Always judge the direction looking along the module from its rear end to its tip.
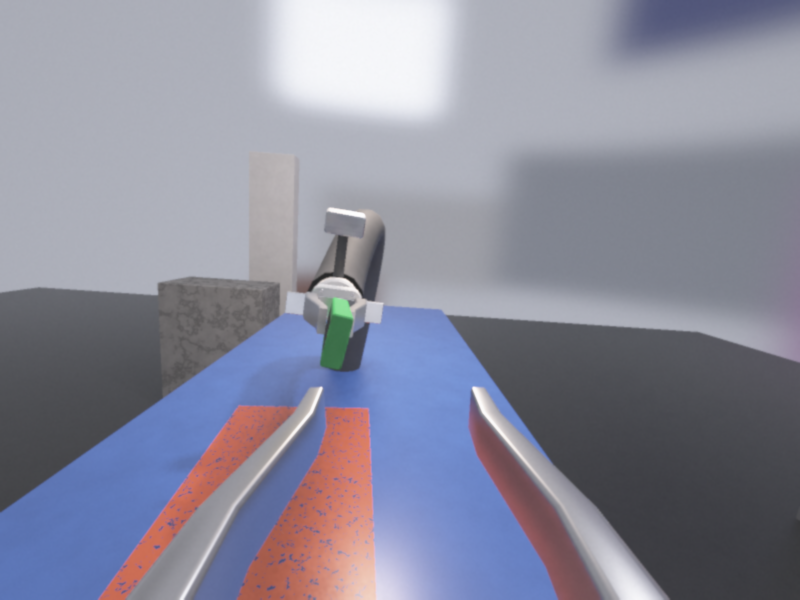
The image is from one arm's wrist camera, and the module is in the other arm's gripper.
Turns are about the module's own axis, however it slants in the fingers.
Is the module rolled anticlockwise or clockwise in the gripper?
anticlockwise
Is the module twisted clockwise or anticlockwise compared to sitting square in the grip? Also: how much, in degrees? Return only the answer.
anticlockwise, 7.2 degrees
